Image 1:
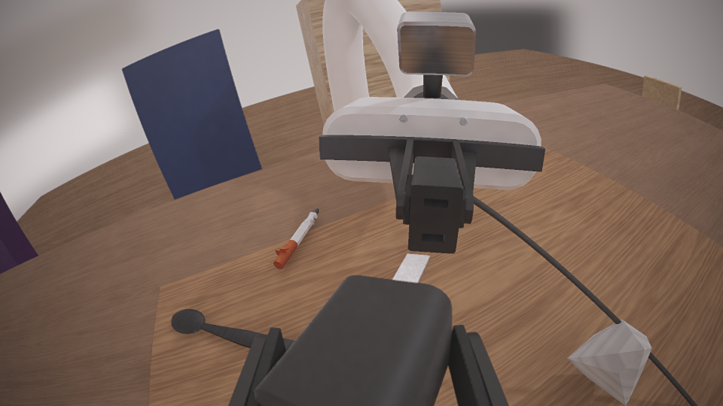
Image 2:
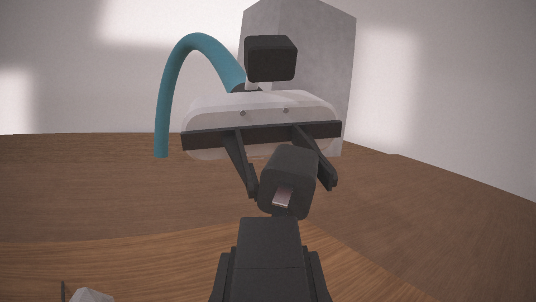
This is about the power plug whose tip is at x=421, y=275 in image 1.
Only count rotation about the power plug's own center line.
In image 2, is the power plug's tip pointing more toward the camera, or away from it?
toward
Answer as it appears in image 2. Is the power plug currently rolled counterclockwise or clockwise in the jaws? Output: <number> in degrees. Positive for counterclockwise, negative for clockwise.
-10
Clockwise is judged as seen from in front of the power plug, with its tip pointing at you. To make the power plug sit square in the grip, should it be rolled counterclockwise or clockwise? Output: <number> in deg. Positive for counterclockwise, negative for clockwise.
10
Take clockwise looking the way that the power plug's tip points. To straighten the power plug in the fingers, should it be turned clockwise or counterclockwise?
clockwise
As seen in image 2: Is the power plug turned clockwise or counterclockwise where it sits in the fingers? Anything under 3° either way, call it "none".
clockwise
